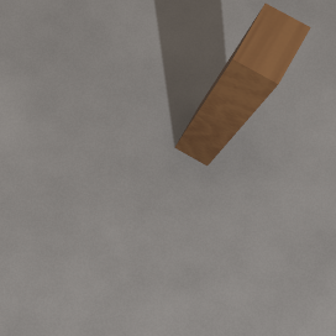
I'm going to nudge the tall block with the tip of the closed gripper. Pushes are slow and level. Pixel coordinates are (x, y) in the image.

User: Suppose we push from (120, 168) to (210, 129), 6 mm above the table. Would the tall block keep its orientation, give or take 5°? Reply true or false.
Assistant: true
